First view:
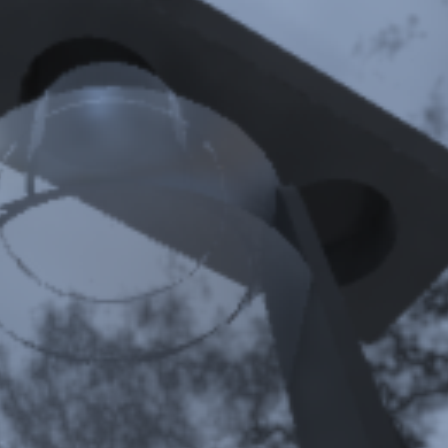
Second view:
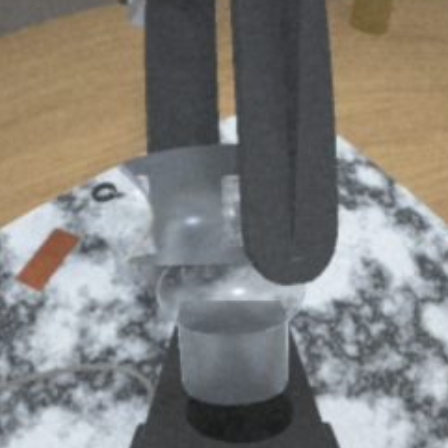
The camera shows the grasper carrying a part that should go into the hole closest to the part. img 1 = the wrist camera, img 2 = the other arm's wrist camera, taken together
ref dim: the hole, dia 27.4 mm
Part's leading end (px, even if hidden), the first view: [108, 125]
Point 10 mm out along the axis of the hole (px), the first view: [82, 132]
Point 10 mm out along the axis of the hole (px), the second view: [240, 374]
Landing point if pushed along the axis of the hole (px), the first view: [112, 112]
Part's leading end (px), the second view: [235, 383]
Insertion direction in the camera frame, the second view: [-0.01, 0.94, 0.34]
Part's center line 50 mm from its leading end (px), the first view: [113, 331]

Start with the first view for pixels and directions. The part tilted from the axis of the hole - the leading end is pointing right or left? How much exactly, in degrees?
Left, 9°

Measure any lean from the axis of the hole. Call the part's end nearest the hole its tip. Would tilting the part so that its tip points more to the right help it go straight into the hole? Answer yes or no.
yes
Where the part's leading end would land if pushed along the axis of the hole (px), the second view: [235, 401]
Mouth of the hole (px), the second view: [239, 409]
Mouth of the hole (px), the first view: [91, 106]

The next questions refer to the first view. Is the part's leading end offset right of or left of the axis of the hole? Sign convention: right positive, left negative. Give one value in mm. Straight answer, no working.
4

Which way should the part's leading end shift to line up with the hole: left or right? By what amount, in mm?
Left, 4 mm

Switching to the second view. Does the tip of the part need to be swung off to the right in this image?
No.

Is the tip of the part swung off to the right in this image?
Yes.
